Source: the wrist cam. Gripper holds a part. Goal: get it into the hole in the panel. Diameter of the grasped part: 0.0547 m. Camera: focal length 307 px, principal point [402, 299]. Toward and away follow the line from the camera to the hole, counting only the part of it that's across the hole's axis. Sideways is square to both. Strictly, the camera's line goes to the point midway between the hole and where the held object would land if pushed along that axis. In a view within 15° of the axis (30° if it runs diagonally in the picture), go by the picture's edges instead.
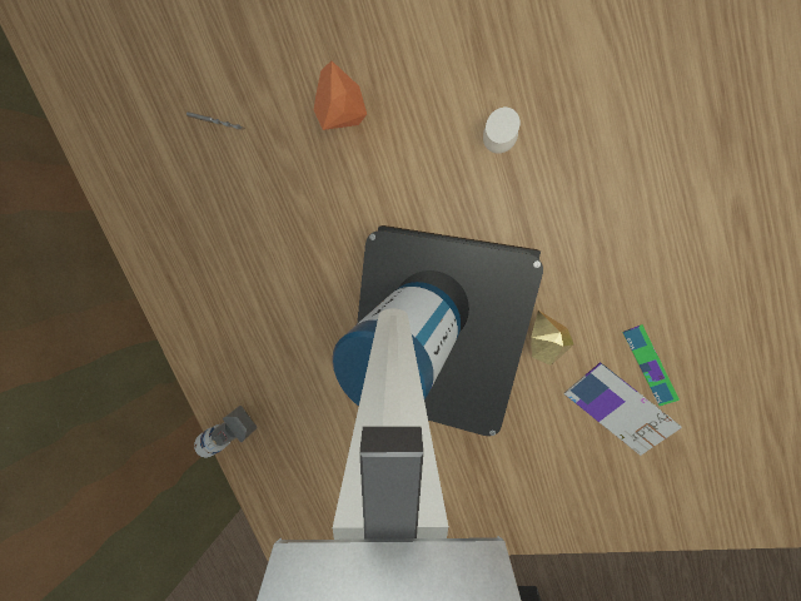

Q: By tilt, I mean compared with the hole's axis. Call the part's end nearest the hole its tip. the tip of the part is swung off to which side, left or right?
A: right
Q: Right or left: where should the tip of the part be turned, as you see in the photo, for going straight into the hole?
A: left
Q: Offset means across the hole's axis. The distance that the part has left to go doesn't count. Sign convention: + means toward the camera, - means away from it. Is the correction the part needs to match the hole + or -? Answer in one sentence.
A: The correction is +.
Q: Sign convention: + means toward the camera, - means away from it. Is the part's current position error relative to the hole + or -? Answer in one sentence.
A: The error is -.
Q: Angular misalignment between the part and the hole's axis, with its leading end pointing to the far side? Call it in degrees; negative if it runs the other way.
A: -15
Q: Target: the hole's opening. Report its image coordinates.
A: [430, 307]
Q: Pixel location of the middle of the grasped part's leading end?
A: [423, 317]
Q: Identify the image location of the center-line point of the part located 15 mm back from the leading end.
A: [415, 327]
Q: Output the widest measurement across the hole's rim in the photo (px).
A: 76
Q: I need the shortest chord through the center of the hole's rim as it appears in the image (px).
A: 72
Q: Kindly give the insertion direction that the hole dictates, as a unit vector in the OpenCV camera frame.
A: [0.24, -0.24, 0.94]
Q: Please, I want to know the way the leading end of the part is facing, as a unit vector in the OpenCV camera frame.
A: [0.41, -0.40, 0.82]
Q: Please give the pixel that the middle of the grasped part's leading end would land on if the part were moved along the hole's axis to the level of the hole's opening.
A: [427, 310]
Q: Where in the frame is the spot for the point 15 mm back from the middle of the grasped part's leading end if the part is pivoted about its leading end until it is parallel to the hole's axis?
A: [419, 323]
